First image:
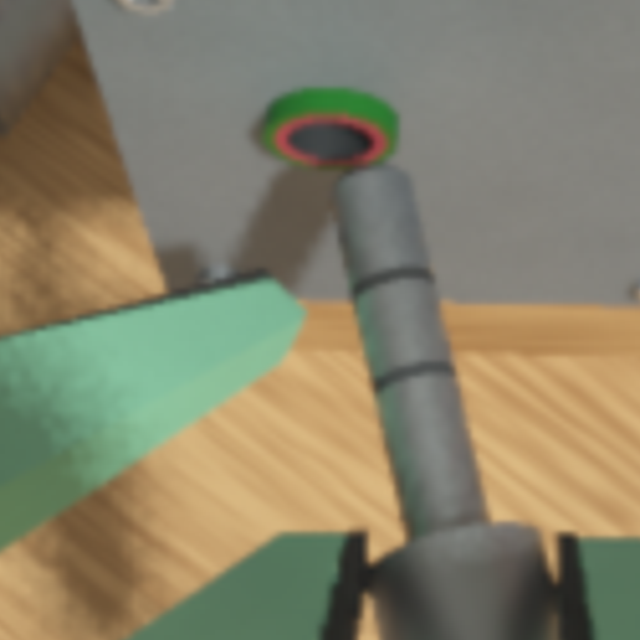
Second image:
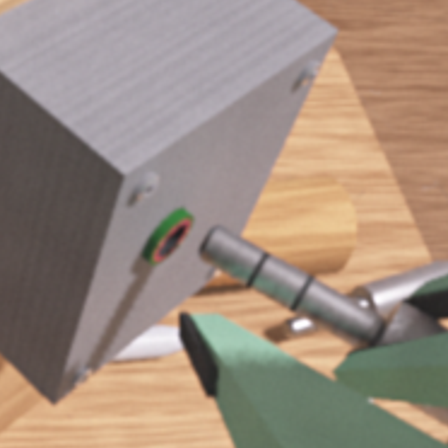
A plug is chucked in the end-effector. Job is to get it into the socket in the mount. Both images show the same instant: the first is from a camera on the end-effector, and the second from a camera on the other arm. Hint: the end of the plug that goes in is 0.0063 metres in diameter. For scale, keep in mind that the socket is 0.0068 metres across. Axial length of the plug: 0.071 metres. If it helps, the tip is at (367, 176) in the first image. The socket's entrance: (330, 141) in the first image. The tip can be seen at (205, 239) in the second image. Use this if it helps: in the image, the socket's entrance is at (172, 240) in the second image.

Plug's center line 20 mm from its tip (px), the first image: (423, 423)
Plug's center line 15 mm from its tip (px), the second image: (289, 287)
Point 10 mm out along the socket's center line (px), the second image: (219, 280)
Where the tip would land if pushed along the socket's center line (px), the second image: (187, 224)
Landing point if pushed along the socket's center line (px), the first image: (368, 131)

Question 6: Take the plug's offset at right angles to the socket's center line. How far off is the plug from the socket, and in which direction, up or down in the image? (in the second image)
3.5 mm up

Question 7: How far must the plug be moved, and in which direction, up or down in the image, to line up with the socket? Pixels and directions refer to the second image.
3.5 mm down

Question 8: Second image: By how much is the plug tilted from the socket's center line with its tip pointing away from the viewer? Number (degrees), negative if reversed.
-9

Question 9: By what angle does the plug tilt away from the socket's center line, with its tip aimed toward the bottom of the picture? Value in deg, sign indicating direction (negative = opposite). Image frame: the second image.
+10

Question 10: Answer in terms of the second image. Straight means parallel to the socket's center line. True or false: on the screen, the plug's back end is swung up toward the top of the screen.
True
